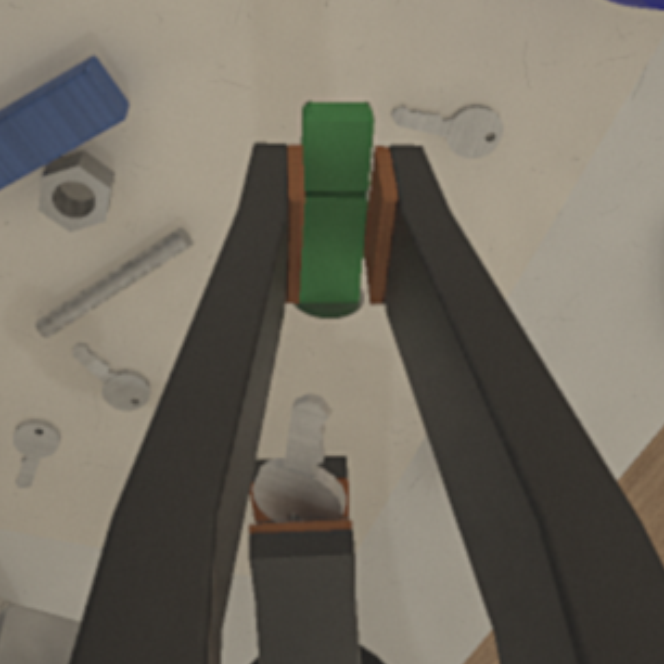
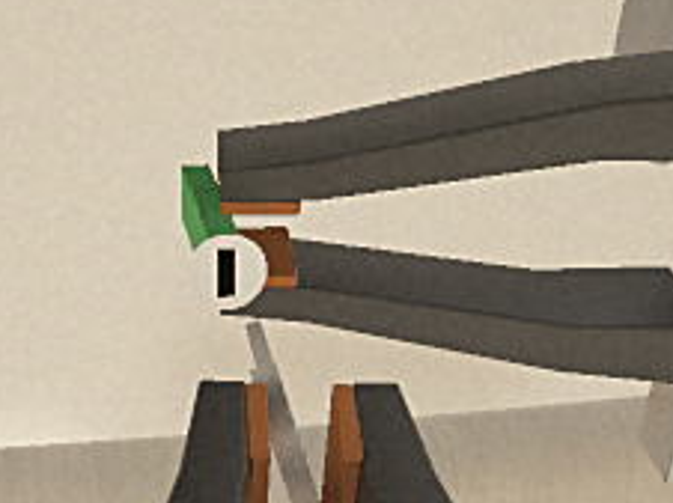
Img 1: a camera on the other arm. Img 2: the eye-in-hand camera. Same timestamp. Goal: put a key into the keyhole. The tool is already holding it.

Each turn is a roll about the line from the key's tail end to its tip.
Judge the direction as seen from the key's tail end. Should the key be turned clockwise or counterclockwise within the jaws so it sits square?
Clockwise

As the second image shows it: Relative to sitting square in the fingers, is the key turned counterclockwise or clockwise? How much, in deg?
18.9° counterclockwise
